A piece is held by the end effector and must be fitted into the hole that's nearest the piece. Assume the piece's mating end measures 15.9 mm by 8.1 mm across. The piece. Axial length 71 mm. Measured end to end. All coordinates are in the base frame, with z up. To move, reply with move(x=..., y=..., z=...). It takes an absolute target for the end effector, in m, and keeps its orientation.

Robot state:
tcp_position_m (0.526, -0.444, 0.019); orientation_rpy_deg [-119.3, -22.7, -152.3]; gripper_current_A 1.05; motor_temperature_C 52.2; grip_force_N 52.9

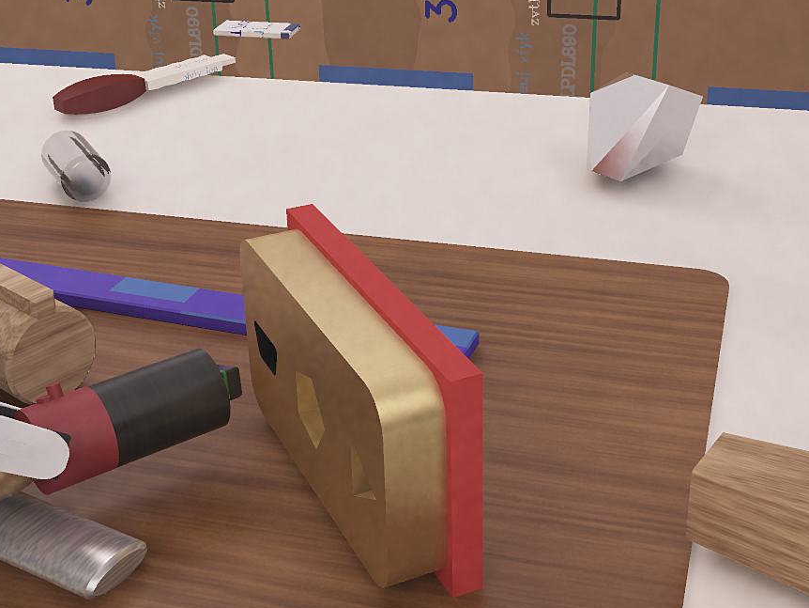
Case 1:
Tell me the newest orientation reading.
[-119.3, -22.7, -152.3]
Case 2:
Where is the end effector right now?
(0.526, -0.444, 0.019)
